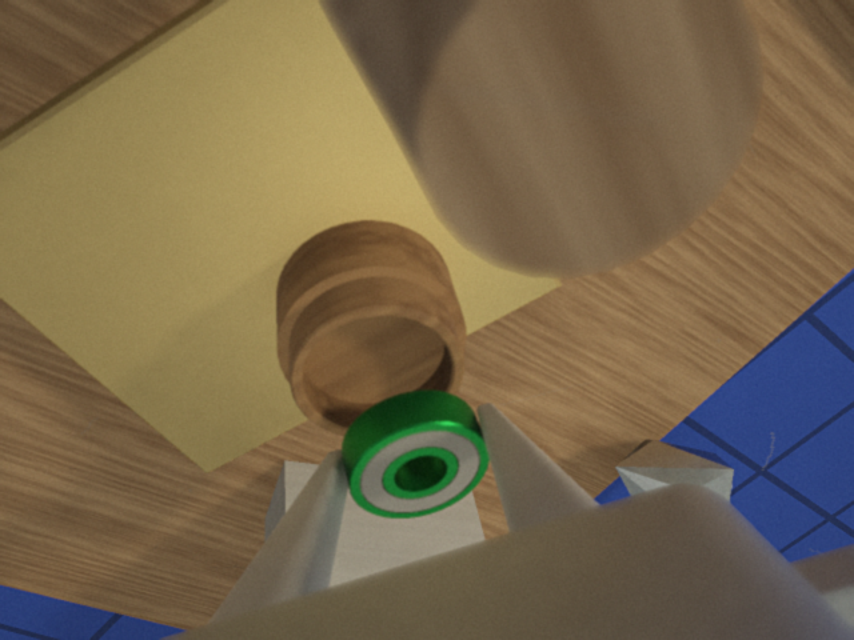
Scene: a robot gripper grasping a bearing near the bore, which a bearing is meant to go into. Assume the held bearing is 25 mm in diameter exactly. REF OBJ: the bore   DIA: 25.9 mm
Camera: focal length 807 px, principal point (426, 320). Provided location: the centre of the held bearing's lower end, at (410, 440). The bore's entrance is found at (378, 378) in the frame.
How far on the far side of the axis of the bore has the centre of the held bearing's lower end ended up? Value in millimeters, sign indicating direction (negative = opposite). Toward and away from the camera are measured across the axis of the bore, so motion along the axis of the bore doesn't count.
13.0
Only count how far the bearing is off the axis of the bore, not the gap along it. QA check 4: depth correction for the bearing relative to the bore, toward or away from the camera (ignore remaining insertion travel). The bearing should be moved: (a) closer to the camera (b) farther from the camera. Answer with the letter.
a
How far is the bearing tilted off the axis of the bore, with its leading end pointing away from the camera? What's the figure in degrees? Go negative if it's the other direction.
-4
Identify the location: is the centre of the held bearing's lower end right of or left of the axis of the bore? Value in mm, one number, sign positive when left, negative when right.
-3.5
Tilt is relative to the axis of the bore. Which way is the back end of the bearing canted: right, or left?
It's canted right.
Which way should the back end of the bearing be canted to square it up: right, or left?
It should be canted left.
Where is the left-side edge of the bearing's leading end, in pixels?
(342, 458)
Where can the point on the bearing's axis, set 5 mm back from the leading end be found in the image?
(417, 461)
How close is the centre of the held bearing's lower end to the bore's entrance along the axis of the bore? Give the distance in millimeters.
3.3 mm
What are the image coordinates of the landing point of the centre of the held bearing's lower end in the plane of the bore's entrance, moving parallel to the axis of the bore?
(407, 427)
